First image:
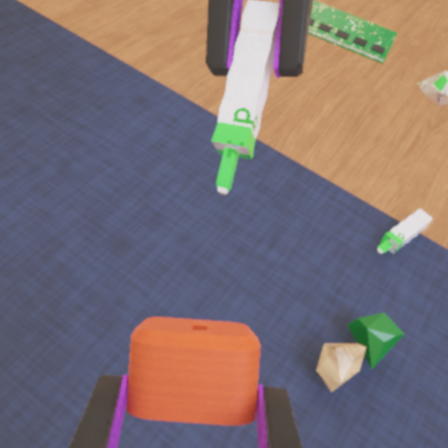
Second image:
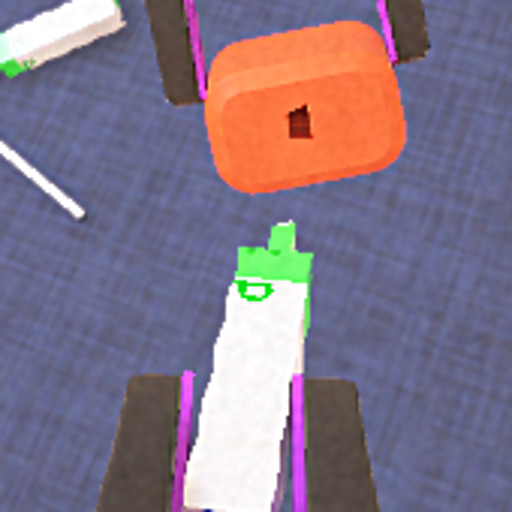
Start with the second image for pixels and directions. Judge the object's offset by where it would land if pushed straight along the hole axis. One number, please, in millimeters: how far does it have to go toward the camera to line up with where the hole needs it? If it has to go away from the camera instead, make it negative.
+2.0 mm
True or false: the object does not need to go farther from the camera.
True
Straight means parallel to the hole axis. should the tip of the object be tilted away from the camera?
yes
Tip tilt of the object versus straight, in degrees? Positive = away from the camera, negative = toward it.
-12°
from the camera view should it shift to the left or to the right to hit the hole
to the right
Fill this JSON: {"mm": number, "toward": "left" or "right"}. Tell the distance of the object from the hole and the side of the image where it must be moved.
{"mm": 2.4, "toward": "right"}
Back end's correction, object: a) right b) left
a
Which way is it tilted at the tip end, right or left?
right
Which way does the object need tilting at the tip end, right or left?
Left
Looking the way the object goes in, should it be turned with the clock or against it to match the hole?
Against it
